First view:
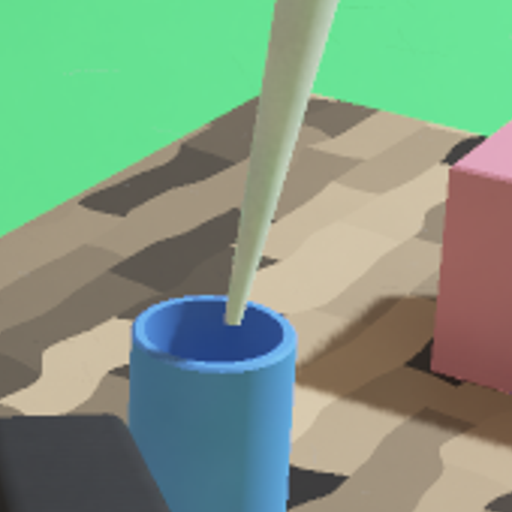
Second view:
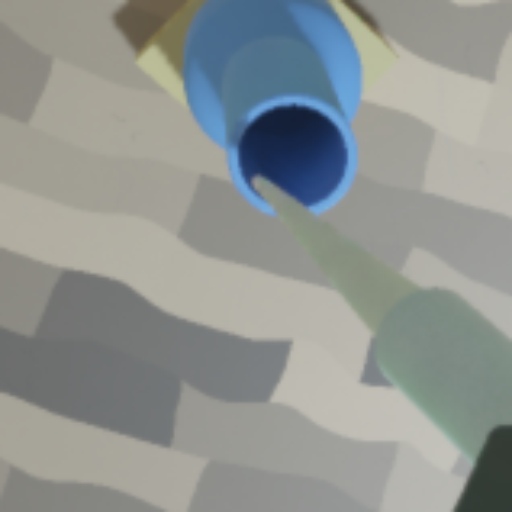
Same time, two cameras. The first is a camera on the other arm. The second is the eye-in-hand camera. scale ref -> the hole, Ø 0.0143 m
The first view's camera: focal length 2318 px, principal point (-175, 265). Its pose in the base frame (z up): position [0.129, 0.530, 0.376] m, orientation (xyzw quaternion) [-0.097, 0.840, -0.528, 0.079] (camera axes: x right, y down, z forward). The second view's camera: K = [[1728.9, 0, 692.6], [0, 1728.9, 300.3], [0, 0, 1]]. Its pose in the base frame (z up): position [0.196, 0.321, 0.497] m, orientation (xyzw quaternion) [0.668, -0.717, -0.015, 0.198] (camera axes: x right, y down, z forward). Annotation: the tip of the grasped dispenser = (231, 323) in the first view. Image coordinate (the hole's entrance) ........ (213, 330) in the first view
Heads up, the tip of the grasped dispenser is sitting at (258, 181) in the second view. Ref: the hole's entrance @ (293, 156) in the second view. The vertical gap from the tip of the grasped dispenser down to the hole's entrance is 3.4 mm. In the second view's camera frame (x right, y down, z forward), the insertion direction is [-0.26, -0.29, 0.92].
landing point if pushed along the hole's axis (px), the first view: (230, 353)
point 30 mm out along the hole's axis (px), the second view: (306, 210)
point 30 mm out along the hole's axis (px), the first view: (226, 56)
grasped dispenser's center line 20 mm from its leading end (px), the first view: (276, 129)

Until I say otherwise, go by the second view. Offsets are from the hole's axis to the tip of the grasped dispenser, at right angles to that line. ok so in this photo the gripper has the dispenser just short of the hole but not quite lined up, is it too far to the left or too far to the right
too far to the left
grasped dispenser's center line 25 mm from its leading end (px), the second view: (331, 250)

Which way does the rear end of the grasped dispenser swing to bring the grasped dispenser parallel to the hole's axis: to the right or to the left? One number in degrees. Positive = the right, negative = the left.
-18

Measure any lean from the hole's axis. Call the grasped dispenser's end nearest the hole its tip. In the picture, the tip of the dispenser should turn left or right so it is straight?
right
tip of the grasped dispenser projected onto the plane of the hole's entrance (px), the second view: (257, 176)

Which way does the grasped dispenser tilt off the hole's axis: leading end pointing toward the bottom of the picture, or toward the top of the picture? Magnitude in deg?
up, 8 degrees

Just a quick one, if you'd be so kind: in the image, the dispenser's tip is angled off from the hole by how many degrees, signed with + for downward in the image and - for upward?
-8°

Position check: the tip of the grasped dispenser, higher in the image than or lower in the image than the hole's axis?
lower

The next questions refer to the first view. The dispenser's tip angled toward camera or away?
toward

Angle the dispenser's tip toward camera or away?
away

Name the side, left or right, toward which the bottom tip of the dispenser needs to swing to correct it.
right

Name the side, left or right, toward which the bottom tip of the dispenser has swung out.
left
